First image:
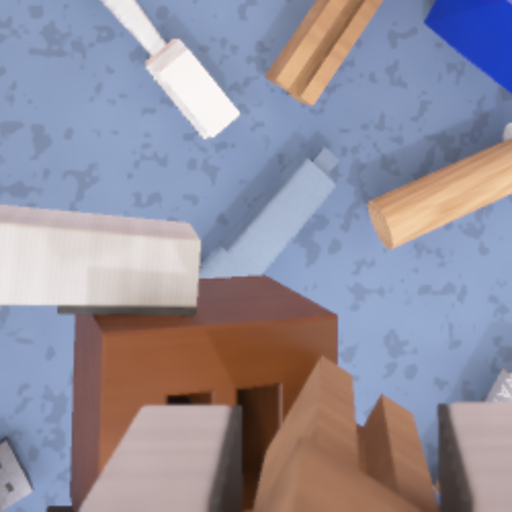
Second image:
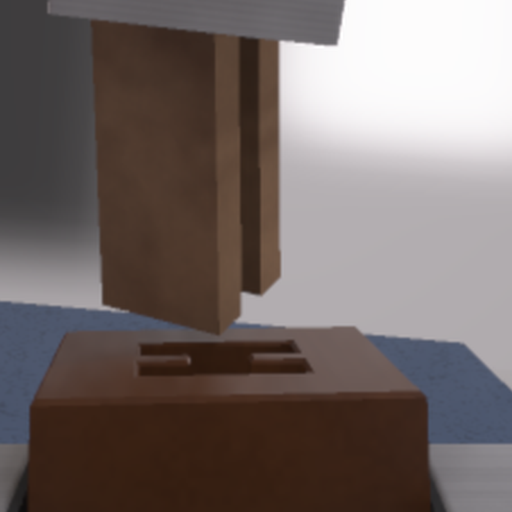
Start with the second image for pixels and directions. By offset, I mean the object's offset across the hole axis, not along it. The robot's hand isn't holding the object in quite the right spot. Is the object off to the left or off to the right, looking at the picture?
It's off to the left.
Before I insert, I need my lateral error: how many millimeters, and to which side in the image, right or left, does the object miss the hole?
2.3 mm, left
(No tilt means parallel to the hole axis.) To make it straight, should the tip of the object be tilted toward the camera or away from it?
The tip should be tilted 19° toward the camera.
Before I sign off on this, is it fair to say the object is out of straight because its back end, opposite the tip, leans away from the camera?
No
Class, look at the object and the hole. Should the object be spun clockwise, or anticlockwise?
anticlockwise
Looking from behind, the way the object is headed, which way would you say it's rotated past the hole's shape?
Clockwise.
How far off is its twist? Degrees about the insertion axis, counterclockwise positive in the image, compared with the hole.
-32
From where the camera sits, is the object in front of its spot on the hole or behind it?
behind
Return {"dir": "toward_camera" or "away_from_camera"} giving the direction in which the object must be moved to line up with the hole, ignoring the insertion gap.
{"dir": "toward_camera"}
